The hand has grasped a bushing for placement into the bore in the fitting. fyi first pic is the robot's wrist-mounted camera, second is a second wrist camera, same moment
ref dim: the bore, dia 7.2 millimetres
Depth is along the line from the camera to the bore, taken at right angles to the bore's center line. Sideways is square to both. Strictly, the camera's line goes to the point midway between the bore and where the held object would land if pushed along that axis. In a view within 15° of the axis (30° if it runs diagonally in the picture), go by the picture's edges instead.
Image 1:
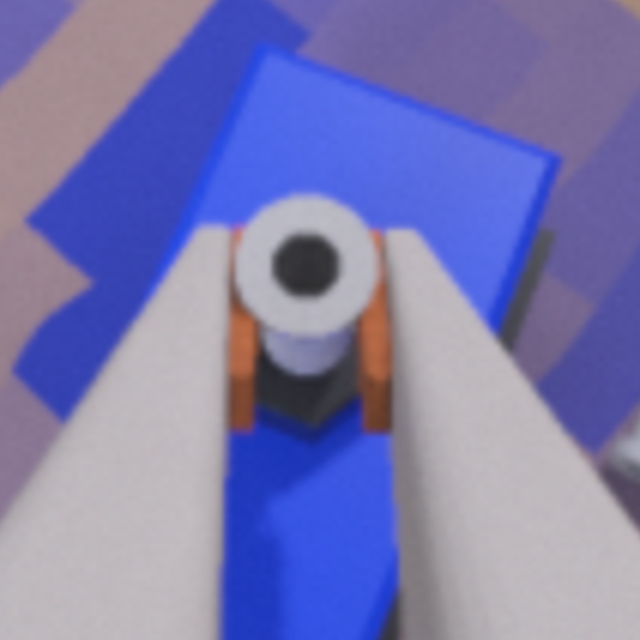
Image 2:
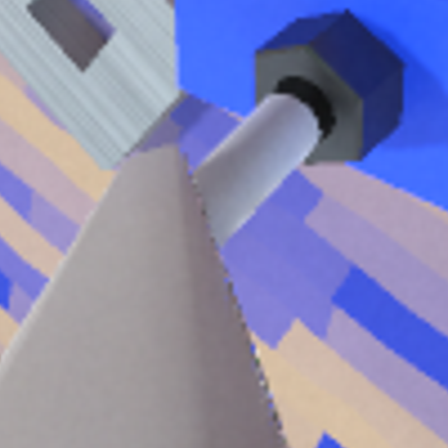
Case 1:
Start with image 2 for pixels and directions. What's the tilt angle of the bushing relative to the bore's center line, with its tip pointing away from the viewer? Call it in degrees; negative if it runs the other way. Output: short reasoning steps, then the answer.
Tip at [289, 122]
10 mm back along its center line: [234, 180]
If it were straight, that would be at [226, 177]
The difference has a component of 3.7 px toward the viewer
At about 6.62 px/mm, that's 3.7 / 6.62 = 0.6 mm
Its rear end leans asin(0.6 / 10) = 3° that way, so its tip points away from the viewer
=> +3

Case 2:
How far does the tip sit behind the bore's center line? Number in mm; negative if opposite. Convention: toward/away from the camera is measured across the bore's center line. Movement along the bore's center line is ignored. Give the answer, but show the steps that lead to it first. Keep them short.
Image 2: tip at [289, 122], bore at [304, 108]
Image 1: tip at [307, 330], bore at [303, 331]
Let g be the gap along the axis, d the offset away from image 2's camera, and s the offset downward in image 2
s ≈ 0.2 mm
In image 2 it looks 2.0 mm out along the axis: 0.76 g + 0.65 d = 2.0
In image 1 it looks 0.3 mm across the axis (right is positive): -0.62 d - 0.78 s = 0.3
Solving: g = 3.3 mm, d = -0.7 mm
=> -0.7

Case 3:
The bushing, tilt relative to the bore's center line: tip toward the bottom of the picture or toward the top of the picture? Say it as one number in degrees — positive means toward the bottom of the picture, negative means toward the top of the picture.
-4
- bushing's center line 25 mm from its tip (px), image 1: [306, 273]
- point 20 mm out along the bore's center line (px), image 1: [311, 263]
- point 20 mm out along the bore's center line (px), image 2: [174, 218]
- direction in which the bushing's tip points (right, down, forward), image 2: [0.57, -0.46, 0.68]
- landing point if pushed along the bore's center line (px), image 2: [308, 106]
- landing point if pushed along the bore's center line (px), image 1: [305, 340]
